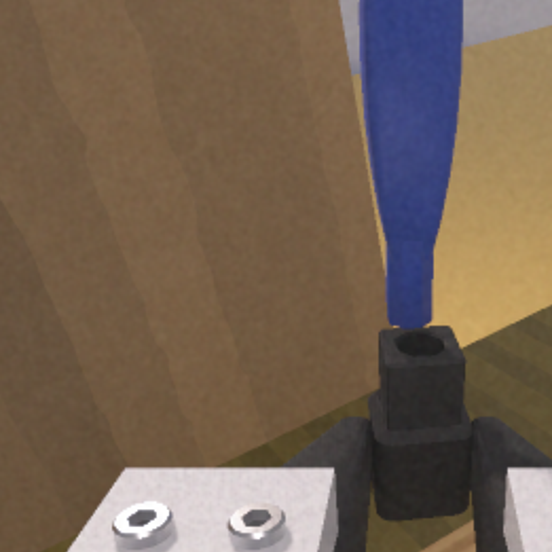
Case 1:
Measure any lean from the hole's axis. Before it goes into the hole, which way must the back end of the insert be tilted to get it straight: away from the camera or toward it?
The back end must be tilted 3° toward the camera.
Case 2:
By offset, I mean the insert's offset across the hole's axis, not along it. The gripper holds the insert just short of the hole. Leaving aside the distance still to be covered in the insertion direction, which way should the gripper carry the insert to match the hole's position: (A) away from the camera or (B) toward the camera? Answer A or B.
B
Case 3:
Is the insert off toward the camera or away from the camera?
away from the camera
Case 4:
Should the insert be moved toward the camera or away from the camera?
toward the camera
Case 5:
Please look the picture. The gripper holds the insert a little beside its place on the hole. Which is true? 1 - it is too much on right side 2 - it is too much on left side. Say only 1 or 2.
2
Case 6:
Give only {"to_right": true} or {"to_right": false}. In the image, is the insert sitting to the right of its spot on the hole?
{"to_right": false}
